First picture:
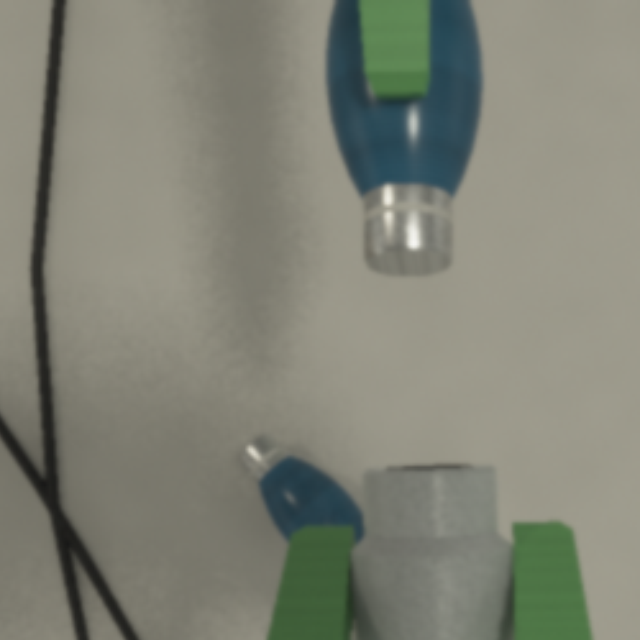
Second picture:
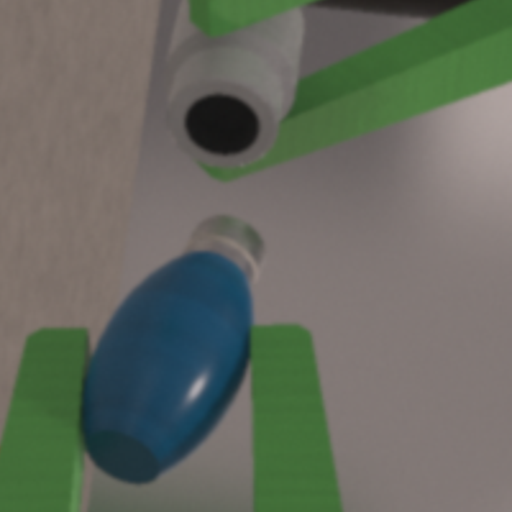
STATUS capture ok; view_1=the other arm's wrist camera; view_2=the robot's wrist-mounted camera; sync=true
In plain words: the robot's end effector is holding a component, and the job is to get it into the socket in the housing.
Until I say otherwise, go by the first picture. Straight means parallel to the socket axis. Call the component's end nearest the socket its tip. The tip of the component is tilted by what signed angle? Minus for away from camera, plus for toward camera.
+13°
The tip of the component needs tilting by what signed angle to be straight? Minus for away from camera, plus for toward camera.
-13°
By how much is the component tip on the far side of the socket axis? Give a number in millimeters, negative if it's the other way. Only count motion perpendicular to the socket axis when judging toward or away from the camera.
-3.3
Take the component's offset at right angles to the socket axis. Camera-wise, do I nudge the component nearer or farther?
farther
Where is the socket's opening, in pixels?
(429, 467)
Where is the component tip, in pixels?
(408, 263)
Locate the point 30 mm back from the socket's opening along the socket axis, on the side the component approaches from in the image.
(418, 172)
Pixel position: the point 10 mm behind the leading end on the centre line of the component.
(406, 166)
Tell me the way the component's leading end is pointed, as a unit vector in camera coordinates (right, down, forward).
[0.03, 1.00, -0.07]
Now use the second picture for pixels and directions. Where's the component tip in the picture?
(230, 244)
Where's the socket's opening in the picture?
(222, 125)
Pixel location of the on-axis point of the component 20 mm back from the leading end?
(170, 363)
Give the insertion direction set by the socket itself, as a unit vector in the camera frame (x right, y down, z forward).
[0.12, -0.74, 0.66]
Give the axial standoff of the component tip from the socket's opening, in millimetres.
20.6
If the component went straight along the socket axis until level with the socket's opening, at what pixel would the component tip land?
(248, 134)
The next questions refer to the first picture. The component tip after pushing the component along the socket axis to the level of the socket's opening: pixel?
(416, 469)
